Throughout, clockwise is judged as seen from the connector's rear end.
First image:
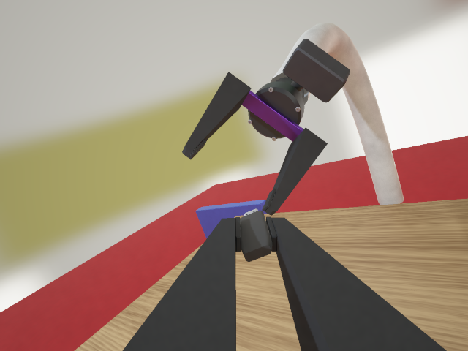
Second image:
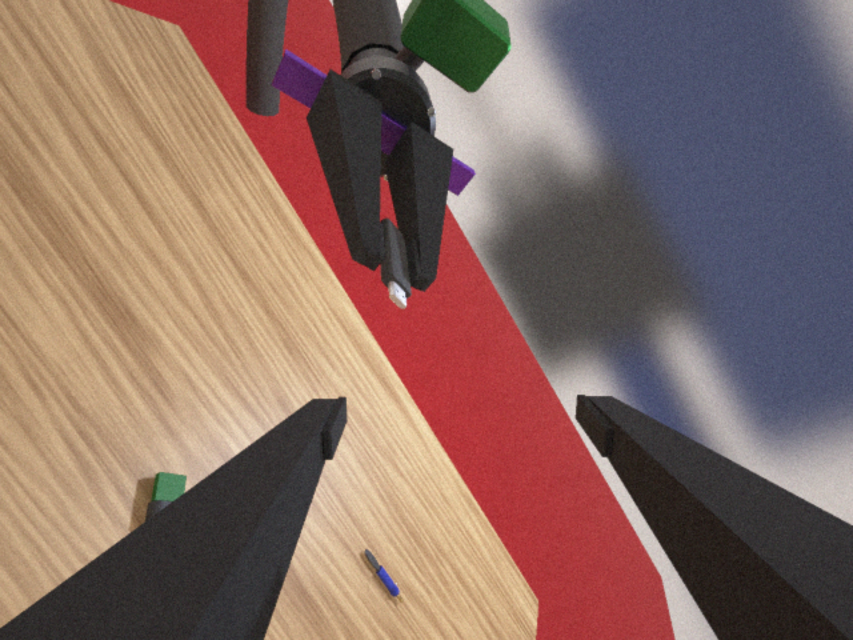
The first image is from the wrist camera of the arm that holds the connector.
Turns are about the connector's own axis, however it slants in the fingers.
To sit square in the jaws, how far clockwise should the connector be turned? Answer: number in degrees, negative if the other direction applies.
+23
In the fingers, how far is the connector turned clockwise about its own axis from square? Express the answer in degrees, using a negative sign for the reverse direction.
-23
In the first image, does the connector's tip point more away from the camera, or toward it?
Away
